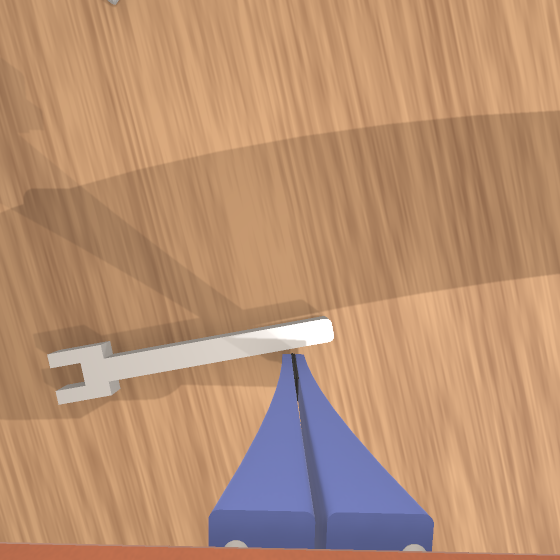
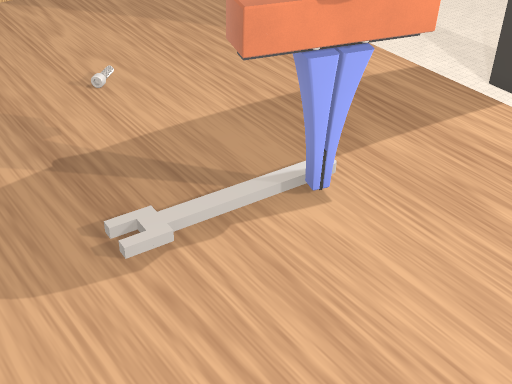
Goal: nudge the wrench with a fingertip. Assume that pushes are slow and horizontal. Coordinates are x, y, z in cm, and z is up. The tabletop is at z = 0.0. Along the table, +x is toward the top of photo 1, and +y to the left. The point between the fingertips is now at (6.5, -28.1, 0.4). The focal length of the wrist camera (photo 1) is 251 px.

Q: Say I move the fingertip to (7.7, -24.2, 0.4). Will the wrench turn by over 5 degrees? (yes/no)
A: yes

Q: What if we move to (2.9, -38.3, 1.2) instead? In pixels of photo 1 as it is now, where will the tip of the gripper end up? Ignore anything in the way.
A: (456, 424)

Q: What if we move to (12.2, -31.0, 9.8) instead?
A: (420, 284)
